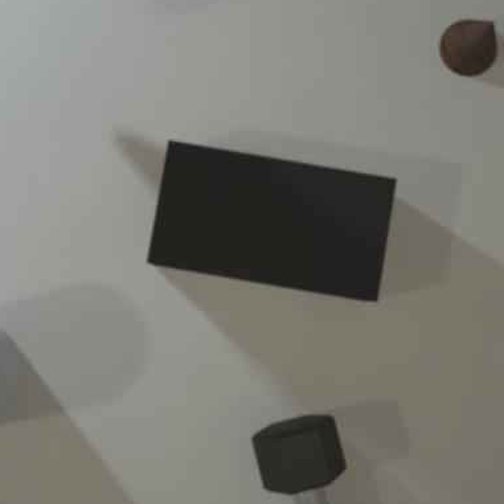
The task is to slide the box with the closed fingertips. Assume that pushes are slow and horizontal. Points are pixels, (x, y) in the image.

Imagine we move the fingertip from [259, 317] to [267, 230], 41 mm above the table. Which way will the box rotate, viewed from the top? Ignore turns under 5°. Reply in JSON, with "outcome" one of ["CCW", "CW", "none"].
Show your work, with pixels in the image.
In the image, it goes mostly up.
The center of mass is at [270, 223].
The push's line passes through the center of mass.
Pushing up, through the center of mass, slides it with almost no turn.
Answer: {"outcome": "none"}
